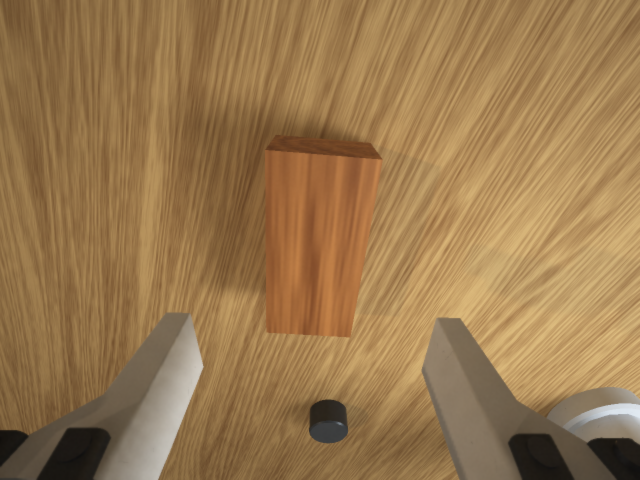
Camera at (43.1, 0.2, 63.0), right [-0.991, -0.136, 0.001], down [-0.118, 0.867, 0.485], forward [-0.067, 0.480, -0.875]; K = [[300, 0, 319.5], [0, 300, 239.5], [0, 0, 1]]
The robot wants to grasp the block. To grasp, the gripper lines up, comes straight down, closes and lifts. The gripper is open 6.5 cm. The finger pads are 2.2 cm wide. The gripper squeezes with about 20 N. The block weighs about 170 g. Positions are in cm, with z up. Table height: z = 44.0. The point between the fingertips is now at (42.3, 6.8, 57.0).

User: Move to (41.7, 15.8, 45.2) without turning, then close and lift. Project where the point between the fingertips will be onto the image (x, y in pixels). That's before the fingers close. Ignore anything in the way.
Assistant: (310, 305)

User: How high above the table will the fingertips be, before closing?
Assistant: 1.2 cm

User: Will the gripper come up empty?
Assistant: No

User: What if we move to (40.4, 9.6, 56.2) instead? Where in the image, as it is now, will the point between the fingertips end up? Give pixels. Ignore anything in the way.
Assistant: (357, 387)

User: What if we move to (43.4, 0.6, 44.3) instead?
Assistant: (312, 80)

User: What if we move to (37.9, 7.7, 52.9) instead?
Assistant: (416, 291)

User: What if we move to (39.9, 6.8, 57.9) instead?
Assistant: (406, 380)
